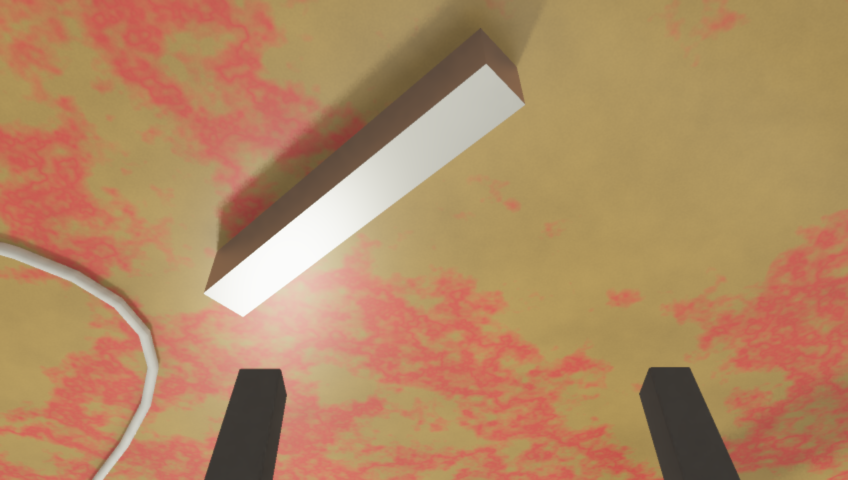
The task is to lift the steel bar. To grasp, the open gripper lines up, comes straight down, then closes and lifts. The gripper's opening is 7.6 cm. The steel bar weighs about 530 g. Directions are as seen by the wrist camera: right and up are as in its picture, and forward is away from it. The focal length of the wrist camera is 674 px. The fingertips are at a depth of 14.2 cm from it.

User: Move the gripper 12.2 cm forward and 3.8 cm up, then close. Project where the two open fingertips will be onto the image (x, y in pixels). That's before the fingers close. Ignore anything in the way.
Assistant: (348, 219) and (542, 219)

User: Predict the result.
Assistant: A finger hits the steel bar on the way in.

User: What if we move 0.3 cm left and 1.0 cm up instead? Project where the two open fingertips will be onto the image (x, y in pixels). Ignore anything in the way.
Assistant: (271, 334) and (631, 333)

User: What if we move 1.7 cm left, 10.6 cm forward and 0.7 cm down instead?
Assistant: (298, 341) and (504, 340)
